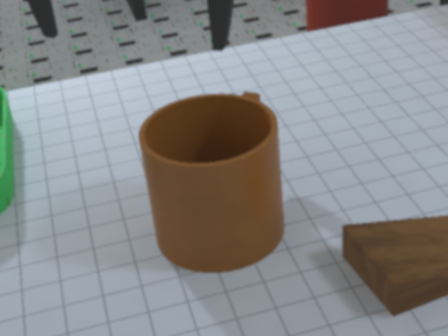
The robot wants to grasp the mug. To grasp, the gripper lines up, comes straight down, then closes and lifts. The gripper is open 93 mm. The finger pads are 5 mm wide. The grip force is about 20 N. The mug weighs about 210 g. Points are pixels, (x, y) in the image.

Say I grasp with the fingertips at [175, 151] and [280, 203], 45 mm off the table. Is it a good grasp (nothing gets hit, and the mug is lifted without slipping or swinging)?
No
